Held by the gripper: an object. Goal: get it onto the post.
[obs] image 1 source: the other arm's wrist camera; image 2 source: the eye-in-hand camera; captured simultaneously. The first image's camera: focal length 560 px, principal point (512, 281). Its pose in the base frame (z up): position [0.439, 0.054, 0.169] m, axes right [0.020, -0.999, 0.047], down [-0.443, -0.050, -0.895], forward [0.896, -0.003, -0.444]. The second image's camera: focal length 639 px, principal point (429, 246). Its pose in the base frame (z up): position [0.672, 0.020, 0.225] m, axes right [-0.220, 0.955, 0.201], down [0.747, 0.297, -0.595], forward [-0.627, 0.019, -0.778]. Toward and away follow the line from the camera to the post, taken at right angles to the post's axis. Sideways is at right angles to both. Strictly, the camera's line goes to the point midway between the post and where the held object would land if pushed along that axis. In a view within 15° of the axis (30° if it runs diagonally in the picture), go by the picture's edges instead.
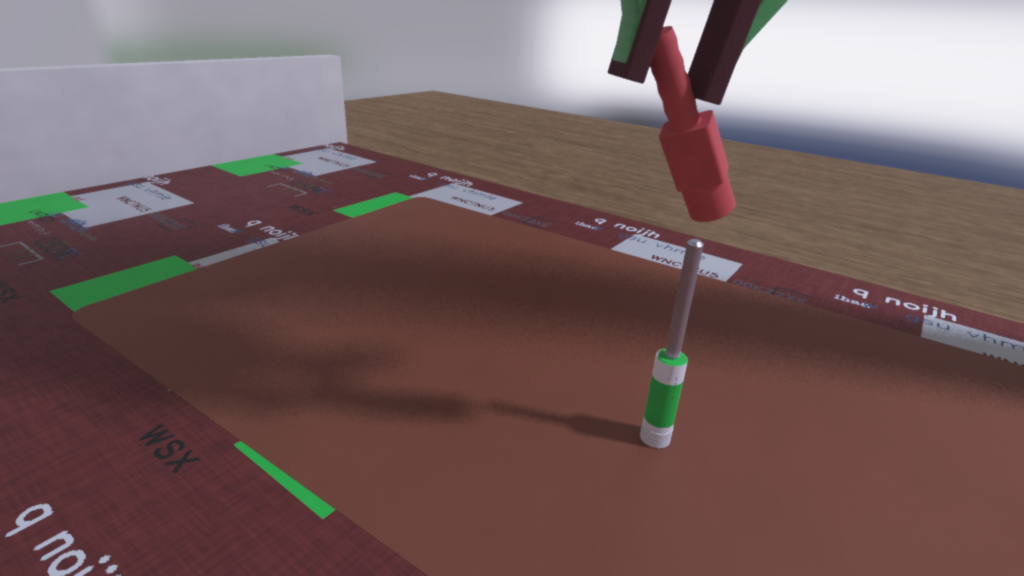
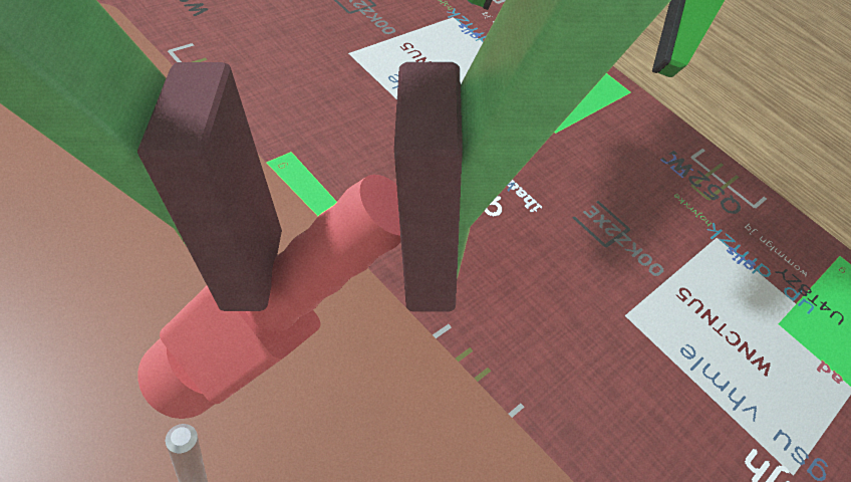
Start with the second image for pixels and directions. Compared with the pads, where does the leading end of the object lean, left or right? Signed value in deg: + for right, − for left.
-41
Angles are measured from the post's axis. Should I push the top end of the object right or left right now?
Left
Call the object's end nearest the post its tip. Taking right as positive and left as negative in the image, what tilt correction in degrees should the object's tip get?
27°
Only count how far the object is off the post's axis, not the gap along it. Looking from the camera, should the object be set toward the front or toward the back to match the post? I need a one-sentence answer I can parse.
It should be set toward the front.
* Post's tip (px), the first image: (695, 240)
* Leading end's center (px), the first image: (712, 209)
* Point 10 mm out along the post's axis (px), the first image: (701, 214)
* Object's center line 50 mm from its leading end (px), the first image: (670, 74)
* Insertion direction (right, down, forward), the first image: [-0.05, 0.89, 0.44]
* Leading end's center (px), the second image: (180, 378)
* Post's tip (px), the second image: (180, 436)
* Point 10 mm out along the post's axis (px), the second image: (175, 416)
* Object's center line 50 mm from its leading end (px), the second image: (332, 251)
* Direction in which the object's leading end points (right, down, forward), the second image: [-0.65, 0.47, 0.59]
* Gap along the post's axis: 14.2 mm
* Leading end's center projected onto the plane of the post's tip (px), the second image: (187, 408)
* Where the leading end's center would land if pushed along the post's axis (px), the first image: (703, 246)
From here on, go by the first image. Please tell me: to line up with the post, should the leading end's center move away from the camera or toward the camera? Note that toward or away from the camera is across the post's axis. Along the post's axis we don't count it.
Away
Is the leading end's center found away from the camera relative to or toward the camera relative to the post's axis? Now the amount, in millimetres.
Toward, 4.8 mm
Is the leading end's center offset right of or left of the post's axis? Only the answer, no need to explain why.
Right
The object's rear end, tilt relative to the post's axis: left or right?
Left
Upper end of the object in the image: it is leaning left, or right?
left
